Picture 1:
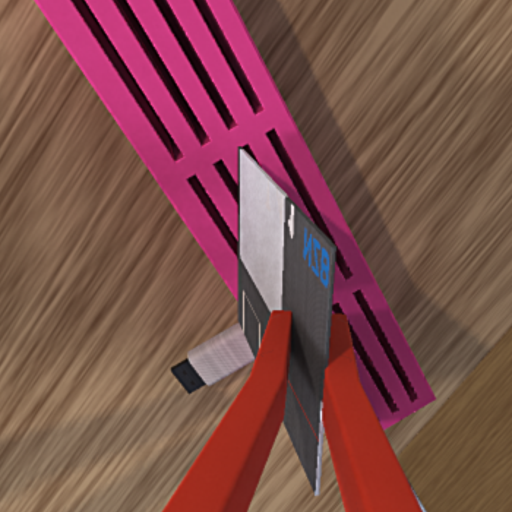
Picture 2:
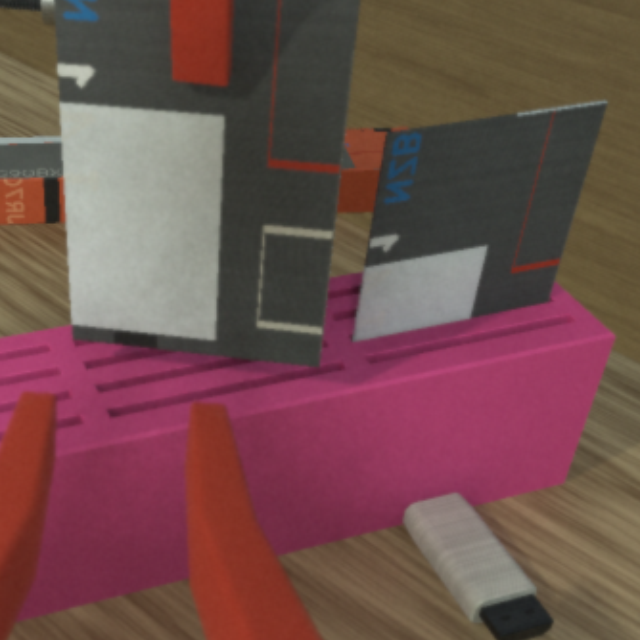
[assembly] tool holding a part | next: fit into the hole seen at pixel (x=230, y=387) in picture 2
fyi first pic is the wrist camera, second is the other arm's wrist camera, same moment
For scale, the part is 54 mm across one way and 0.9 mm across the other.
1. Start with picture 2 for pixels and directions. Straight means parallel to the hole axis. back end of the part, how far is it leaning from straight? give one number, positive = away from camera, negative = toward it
+3°
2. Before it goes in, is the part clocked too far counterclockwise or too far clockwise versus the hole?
clockwise
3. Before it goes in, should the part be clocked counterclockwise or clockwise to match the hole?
counterclockwise
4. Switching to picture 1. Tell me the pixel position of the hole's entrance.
[239, 252]
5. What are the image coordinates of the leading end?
[239, 238]
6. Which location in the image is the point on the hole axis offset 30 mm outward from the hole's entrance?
[255, 291]
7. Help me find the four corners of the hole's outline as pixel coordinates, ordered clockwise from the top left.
[186, 179], [195, 174], [285, 315], [277, 320]
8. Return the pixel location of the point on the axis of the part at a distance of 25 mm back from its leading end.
[256, 268]
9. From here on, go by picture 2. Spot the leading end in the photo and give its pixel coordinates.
[194, 352]
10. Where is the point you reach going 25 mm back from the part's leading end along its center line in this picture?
[197, 250]
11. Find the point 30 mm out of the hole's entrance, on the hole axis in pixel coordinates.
[239, 272]
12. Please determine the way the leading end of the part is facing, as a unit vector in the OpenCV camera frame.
[-0.01, 0.78, 0.62]
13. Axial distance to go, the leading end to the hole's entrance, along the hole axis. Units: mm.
9 mm
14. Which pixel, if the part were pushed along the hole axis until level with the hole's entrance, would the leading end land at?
[192, 386]
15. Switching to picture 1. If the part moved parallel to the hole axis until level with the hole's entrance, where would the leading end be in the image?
[234, 228]
